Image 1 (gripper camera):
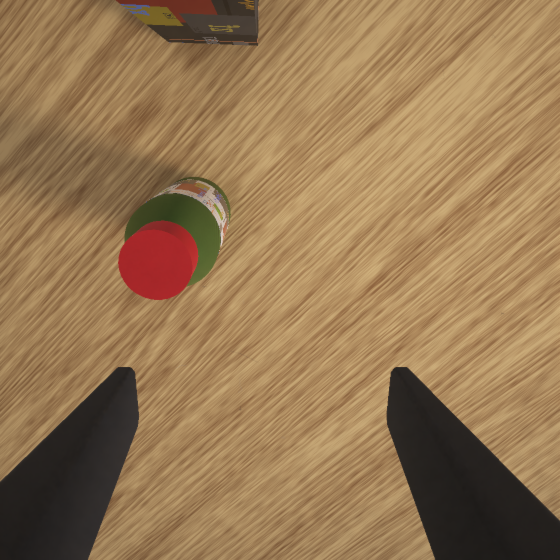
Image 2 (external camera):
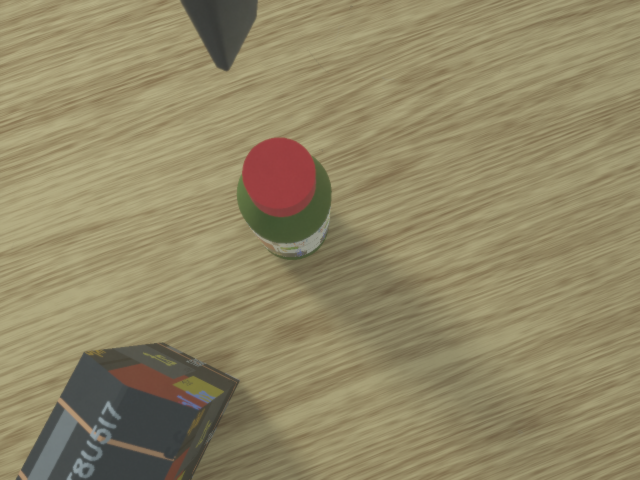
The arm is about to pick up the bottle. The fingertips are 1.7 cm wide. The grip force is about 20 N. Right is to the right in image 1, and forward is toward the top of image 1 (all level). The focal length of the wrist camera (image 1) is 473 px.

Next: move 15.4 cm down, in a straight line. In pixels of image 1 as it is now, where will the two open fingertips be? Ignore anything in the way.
(209, 238) and (319, 239)

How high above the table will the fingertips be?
3.1 cm

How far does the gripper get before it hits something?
About 7.6 cm

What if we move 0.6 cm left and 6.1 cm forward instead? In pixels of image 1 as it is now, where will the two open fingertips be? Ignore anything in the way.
(77, 122) and (382, 127)

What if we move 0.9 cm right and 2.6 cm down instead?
(191, 345) and (397, 345)
